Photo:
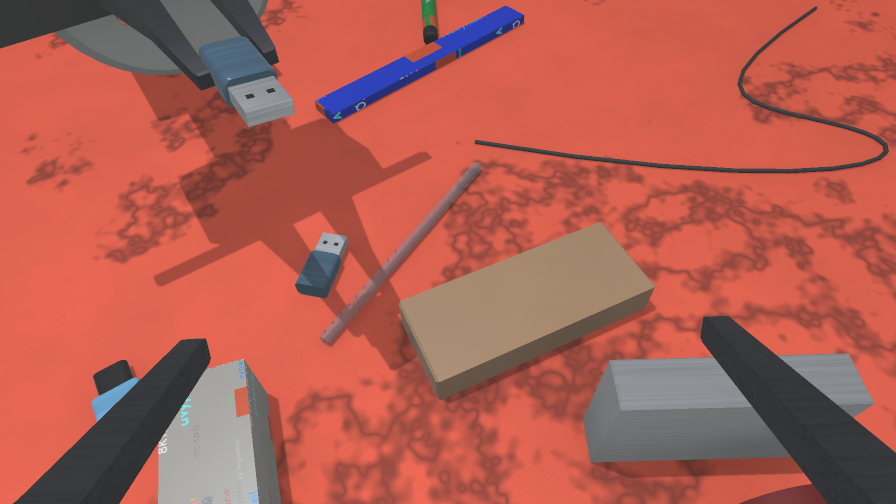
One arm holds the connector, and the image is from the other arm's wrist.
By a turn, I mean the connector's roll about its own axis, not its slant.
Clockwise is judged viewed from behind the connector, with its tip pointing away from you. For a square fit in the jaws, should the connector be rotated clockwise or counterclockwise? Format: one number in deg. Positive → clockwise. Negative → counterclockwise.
6.7
